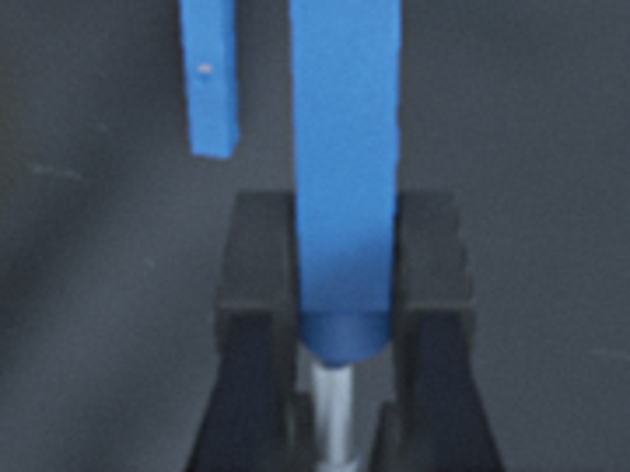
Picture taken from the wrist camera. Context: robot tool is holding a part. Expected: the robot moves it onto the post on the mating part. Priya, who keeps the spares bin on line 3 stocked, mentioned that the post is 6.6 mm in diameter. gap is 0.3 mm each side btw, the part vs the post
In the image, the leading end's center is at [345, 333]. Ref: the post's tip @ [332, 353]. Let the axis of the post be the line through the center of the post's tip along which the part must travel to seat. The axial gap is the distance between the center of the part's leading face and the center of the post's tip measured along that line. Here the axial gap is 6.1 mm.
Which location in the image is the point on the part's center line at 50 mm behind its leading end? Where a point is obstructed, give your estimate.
[345, 13]
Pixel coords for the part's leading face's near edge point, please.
[346, 363]
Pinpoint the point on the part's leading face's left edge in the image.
[298, 334]
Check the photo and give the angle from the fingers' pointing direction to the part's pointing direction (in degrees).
90 degrees
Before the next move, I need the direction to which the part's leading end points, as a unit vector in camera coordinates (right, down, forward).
[-0.02, 0.85, 0.53]
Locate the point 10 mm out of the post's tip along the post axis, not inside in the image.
[331, 300]
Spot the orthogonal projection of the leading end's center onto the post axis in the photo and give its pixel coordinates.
[331, 321]
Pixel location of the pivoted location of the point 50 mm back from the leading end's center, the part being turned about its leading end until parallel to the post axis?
[338, 8]
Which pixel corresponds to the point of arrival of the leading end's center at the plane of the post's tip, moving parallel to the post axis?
[346, 365]
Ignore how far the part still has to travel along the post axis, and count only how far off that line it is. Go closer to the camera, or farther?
Farther.
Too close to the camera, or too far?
Too close.
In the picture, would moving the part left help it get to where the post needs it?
Yes
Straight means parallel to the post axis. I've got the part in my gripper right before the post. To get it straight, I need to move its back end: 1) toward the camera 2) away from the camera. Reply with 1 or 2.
2
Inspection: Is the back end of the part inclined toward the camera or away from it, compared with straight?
The back end is inclined 2° toward the camera.
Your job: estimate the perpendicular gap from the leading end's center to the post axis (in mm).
3.9 mm
